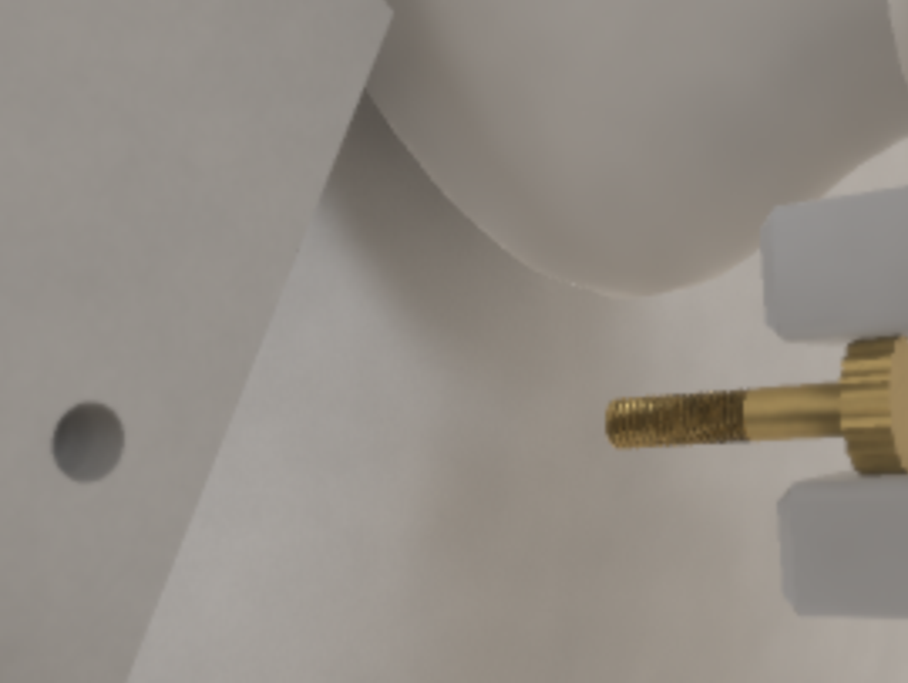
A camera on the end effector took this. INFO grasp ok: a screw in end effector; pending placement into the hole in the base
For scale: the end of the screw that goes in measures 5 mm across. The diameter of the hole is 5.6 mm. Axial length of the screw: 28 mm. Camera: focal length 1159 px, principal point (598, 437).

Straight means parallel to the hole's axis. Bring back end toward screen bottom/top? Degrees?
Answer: Toward screen bottom, 9°

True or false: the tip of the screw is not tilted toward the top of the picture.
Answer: True

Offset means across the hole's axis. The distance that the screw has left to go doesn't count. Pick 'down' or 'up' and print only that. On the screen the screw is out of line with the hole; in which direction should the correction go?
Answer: down

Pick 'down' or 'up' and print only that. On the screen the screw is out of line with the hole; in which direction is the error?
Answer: up

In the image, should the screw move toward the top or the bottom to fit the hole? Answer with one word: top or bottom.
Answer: bottom

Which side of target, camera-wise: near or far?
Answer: Far.

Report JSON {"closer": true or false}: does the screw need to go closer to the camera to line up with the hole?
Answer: {"closer": true}

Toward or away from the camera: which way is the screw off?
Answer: Away from the camera
